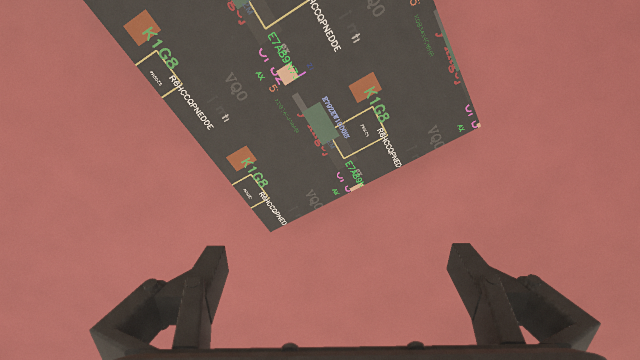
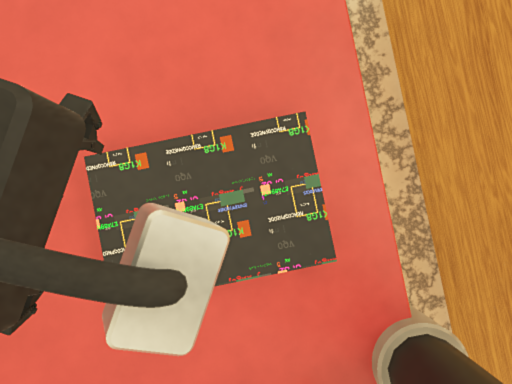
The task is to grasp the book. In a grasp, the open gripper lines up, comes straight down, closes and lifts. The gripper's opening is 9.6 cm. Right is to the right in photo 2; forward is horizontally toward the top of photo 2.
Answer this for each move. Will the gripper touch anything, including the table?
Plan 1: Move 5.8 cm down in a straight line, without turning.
No
